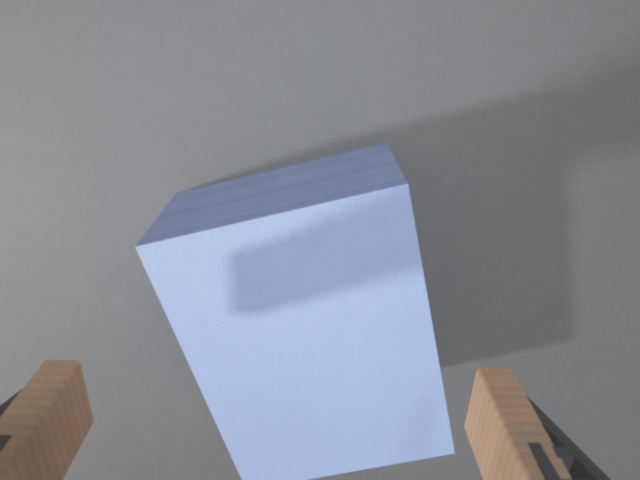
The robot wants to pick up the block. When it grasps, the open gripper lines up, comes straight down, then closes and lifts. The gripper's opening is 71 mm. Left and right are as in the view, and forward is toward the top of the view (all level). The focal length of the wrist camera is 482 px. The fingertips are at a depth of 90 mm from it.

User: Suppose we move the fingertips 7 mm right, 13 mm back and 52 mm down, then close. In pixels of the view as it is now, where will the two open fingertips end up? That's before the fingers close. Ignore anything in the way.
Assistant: (195, 299) and (435, 304)

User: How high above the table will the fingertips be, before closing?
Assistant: 3 mm

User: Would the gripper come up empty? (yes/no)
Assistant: no
